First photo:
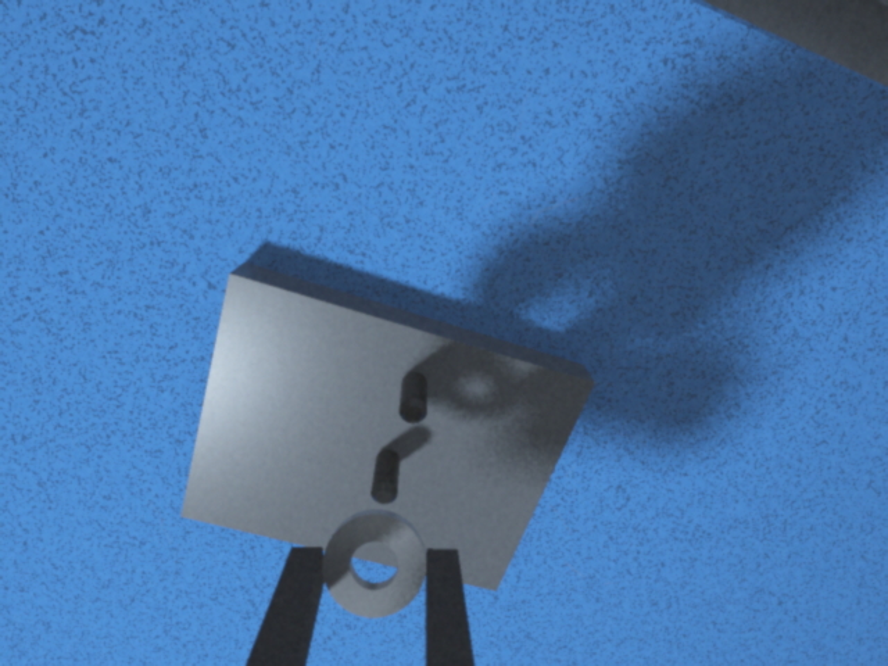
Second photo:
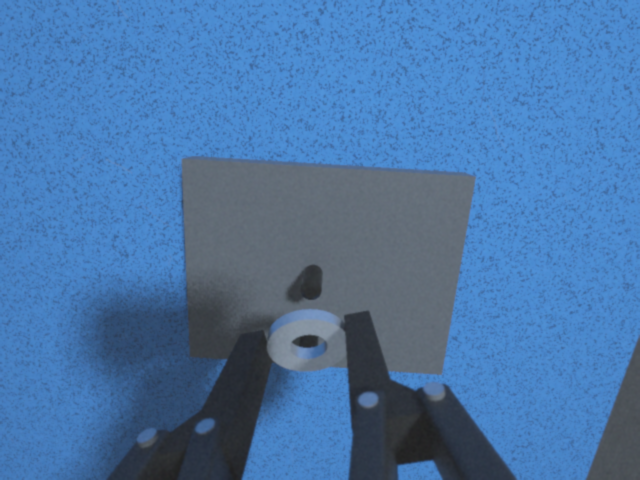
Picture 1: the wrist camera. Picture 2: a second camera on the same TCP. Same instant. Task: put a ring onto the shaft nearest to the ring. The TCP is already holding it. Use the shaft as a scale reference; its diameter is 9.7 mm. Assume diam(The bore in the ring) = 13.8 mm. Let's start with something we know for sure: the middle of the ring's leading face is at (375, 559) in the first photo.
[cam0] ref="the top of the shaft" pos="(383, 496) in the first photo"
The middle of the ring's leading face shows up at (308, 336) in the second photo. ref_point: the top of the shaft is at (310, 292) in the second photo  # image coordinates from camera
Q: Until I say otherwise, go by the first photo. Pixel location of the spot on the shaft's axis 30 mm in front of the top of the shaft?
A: (376, 560)
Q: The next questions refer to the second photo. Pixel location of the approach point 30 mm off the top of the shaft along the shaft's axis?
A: (306, 325)
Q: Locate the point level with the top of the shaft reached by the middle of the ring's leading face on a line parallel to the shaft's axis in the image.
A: (312, 298)
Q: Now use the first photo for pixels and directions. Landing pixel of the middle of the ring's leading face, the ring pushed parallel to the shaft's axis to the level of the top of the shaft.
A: (383, 489)
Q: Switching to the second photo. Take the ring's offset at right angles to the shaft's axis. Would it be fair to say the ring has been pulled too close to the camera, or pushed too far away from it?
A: pushed
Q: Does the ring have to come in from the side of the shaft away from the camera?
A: Yes
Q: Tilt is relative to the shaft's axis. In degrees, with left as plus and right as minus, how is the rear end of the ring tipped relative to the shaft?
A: -7°
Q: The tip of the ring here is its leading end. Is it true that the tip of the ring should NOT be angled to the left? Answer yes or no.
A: yes
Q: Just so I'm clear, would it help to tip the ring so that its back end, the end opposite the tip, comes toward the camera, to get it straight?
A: Yes
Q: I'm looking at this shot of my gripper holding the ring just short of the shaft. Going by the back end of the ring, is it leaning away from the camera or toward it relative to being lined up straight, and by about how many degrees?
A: Away from the camera, 20°
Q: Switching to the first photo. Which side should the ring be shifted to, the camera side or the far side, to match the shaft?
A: The far side, 3.0 mm.
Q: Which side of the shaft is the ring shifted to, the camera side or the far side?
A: The camera side, 3.0 mm.
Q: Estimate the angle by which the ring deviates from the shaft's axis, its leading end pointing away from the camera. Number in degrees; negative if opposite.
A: 21
